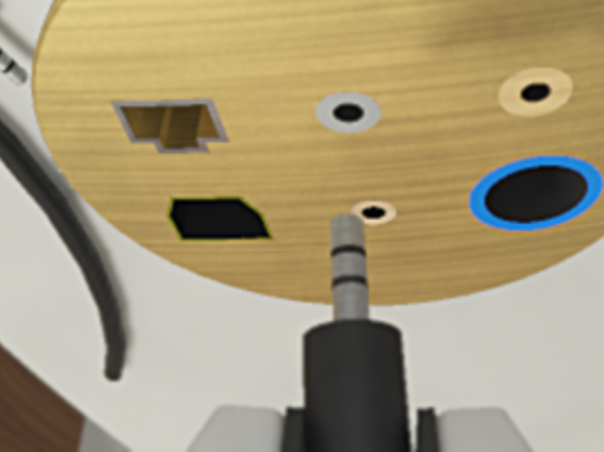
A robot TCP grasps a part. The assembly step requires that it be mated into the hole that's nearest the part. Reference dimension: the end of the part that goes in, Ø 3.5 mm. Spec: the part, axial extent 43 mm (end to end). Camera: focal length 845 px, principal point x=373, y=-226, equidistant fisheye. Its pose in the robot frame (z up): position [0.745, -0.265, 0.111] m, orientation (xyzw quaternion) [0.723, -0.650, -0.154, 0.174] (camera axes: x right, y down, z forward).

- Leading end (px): x=346, y=218
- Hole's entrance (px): x=348, y=112
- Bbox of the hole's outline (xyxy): [332, 102, 364, 122]
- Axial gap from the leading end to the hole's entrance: 20.2 mm
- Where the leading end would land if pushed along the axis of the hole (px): x=350, y=80
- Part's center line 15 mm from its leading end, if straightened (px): x=344, y=345
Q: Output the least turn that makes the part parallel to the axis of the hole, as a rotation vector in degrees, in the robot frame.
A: [-3, 2, 0]
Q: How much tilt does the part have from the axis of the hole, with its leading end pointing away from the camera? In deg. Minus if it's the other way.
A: -2
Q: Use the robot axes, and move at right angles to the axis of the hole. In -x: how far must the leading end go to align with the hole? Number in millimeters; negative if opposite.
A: +6.2
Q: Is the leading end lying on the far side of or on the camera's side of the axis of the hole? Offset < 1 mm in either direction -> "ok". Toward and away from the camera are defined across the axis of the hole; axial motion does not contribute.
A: Camera's side
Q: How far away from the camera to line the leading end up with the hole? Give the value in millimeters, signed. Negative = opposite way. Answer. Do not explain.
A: +6.2
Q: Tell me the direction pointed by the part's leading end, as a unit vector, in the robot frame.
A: [0.03, 0.06, -1.00]
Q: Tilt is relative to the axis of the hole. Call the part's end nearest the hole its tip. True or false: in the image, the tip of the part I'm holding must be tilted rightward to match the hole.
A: True
